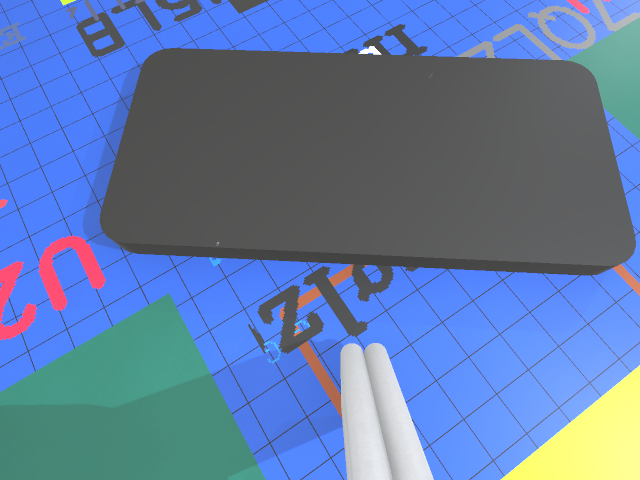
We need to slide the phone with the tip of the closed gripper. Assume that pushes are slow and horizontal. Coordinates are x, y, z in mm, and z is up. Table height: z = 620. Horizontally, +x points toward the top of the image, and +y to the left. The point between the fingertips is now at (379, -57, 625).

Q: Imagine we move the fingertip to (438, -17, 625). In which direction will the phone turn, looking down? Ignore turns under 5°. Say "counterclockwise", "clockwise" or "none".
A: clockwise

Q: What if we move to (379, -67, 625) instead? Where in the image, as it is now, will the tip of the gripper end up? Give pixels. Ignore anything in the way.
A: (401, 377)

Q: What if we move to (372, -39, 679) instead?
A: (268, 405)
